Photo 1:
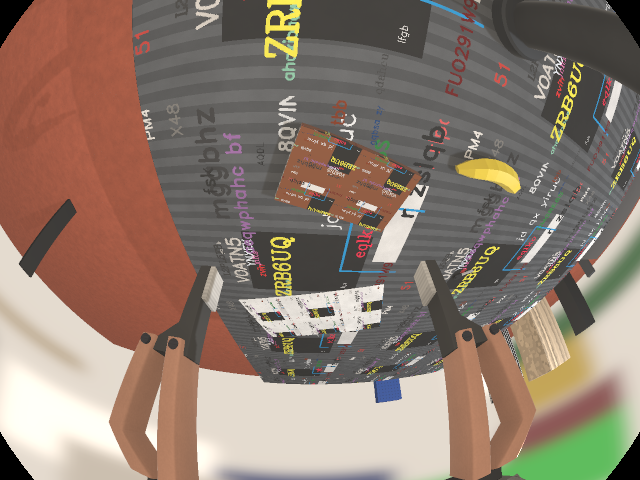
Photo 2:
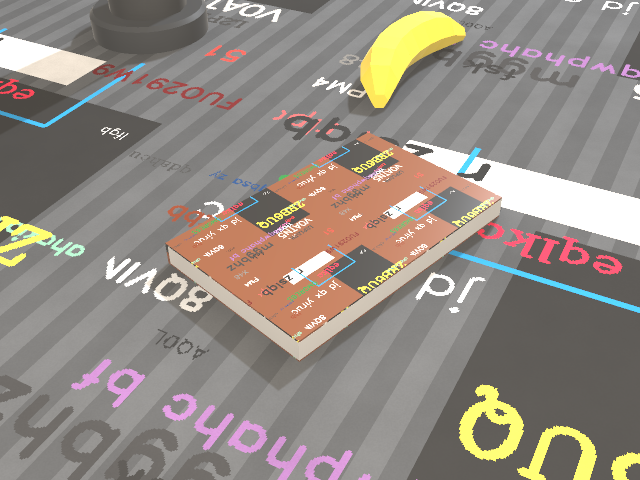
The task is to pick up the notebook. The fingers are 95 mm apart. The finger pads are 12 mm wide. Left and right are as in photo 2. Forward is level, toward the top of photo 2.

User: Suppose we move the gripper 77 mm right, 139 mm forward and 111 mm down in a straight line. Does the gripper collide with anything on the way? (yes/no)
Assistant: no
